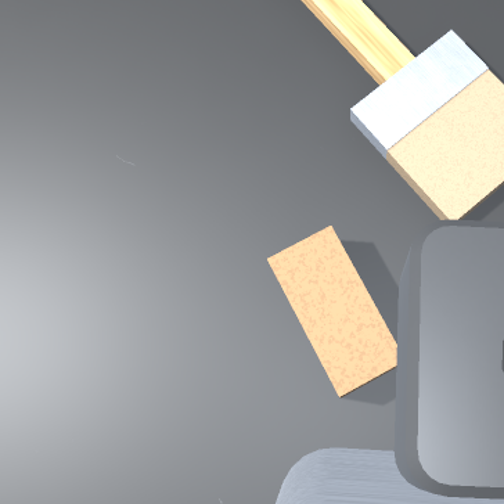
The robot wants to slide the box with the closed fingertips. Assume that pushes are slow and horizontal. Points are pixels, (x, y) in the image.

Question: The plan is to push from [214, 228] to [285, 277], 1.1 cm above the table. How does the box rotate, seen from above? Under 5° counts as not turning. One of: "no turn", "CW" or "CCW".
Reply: no turn

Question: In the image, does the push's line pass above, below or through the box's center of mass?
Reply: Through it
